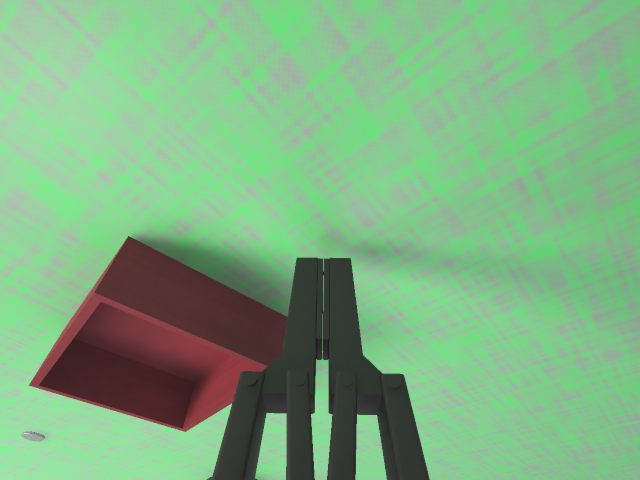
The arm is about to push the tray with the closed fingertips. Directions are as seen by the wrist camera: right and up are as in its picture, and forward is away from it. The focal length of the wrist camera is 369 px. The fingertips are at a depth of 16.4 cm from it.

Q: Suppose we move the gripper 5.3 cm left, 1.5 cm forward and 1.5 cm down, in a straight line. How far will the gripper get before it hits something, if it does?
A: About 4.5 cm

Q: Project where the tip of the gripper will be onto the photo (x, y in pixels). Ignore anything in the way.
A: (213, 297)

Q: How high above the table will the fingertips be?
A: 1.2 cm
